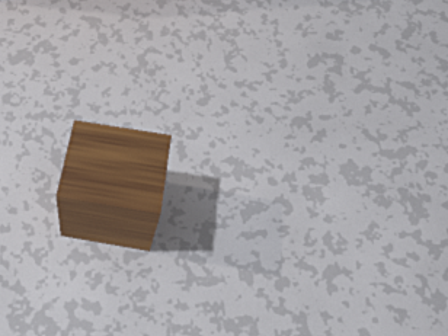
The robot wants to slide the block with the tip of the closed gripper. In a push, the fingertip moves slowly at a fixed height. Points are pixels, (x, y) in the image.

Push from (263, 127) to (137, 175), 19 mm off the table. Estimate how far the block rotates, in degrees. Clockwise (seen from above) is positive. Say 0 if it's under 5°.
-7
